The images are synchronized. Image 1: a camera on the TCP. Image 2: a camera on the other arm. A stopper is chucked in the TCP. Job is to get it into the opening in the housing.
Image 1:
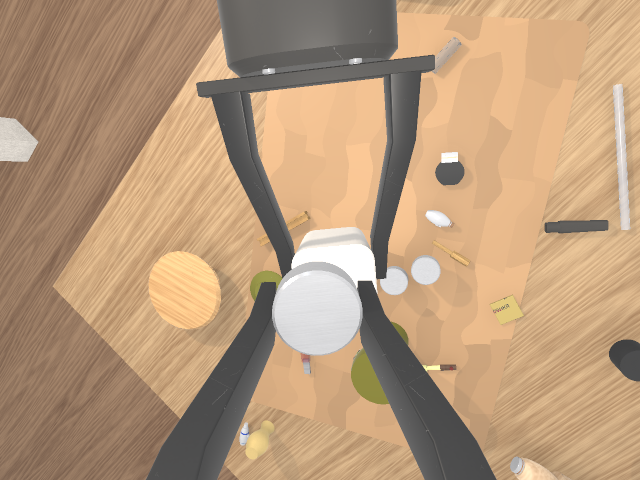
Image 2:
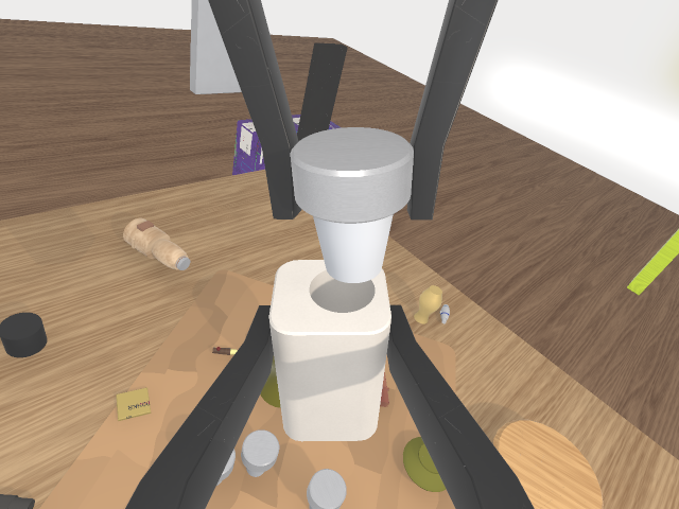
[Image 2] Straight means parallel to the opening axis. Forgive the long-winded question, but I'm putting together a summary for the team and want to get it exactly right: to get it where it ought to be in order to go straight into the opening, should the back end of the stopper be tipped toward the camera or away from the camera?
Toward
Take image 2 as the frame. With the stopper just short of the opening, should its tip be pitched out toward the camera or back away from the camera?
Back away from the camera
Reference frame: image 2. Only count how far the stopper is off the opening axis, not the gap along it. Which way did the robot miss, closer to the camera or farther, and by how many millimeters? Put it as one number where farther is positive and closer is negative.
-8.7 mm
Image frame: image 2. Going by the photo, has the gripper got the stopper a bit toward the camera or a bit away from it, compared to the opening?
A bit toward the camera, 8.7 mm.
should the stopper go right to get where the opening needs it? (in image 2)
no
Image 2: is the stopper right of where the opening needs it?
yes
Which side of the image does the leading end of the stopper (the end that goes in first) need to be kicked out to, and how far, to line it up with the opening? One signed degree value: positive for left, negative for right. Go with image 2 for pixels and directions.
3°
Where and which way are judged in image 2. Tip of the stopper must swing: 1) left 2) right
1
